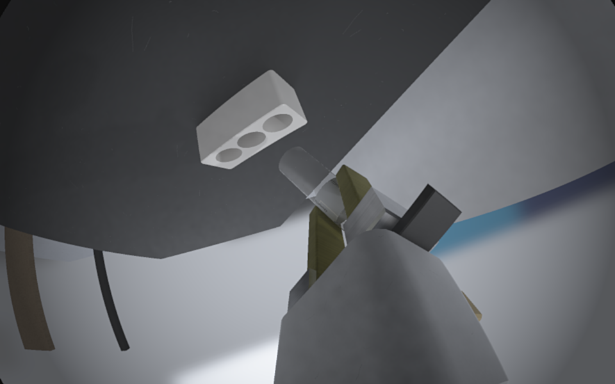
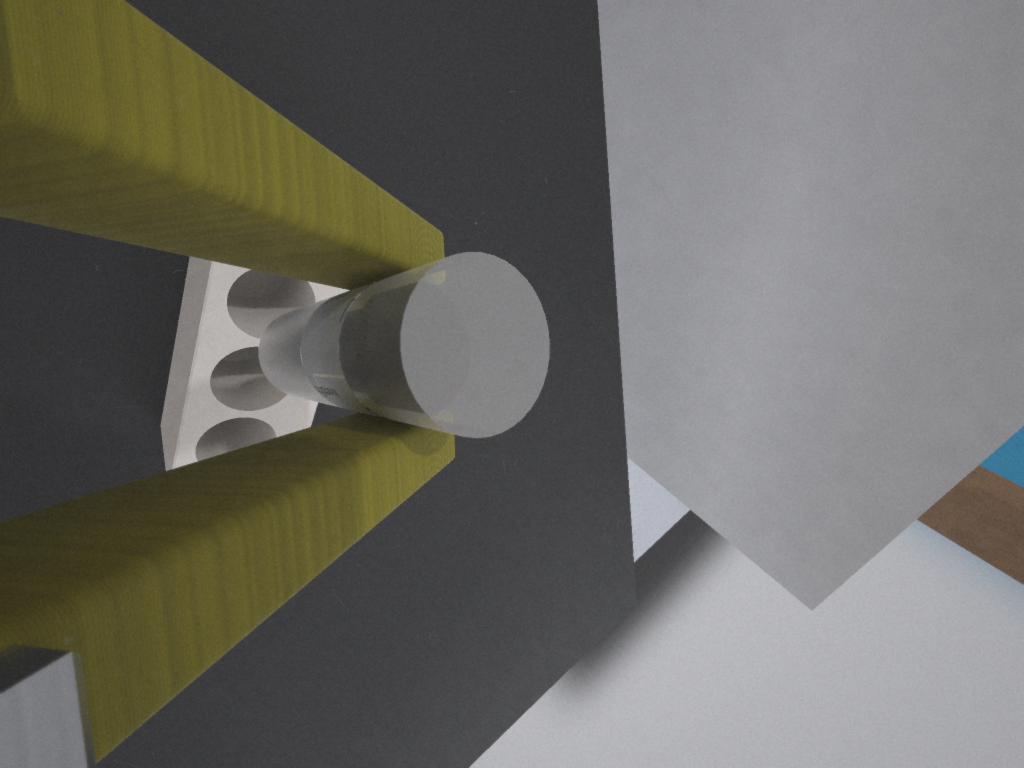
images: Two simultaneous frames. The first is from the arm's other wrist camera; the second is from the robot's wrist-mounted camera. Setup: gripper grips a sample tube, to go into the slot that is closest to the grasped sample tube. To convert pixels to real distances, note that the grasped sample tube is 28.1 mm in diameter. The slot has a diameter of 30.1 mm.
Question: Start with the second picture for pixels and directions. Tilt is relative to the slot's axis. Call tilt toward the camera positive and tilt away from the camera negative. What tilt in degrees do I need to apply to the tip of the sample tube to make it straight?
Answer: +26°
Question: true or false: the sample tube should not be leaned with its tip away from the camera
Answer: true
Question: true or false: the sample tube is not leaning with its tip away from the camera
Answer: false
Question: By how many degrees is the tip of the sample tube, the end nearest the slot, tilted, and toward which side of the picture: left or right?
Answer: 14° to the left
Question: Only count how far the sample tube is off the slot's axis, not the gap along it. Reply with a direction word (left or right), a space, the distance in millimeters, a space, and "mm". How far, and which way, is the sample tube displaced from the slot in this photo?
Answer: right 1.2 mm
